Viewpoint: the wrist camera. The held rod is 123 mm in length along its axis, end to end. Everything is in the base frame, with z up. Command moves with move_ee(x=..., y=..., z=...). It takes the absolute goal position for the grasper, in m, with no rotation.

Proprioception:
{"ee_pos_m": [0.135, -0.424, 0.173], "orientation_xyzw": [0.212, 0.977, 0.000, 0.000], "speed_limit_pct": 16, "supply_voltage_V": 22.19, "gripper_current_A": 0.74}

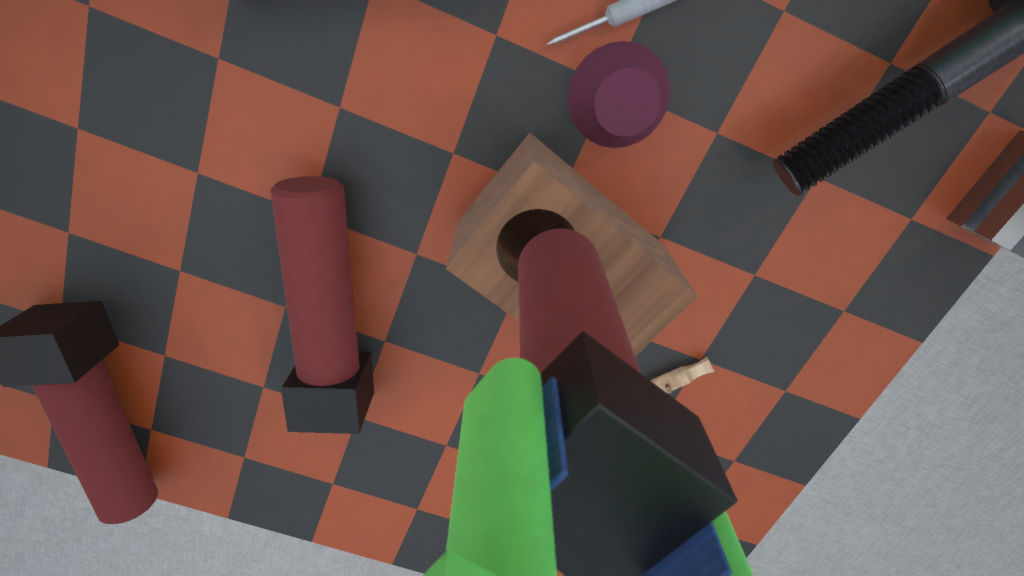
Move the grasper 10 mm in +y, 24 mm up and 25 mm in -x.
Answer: move_ee(x=0.110, y=-0.414, z=0.197)
